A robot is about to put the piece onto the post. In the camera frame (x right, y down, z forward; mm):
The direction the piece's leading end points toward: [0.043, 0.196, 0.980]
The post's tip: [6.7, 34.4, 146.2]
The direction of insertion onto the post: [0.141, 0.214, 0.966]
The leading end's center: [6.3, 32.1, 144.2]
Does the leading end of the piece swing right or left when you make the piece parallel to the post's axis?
Right
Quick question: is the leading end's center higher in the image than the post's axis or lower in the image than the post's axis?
Higher
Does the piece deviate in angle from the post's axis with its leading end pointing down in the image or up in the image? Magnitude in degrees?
1.2° up
